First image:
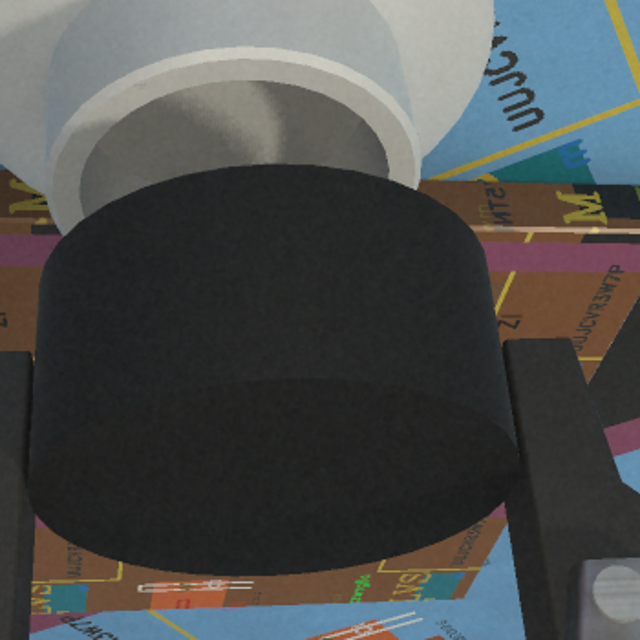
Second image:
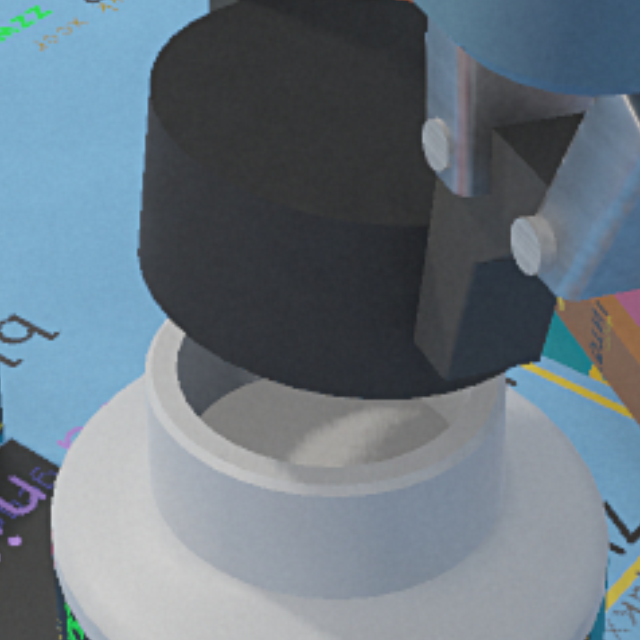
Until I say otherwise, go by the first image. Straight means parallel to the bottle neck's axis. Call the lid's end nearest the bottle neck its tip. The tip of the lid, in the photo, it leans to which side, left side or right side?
right
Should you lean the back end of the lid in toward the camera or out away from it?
toward
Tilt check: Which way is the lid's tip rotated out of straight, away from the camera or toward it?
The tip is rotated 5.1° toward the camera.
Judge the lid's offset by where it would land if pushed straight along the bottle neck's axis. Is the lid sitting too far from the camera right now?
Yes
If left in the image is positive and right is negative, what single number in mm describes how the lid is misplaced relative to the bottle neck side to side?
-1.8 mm
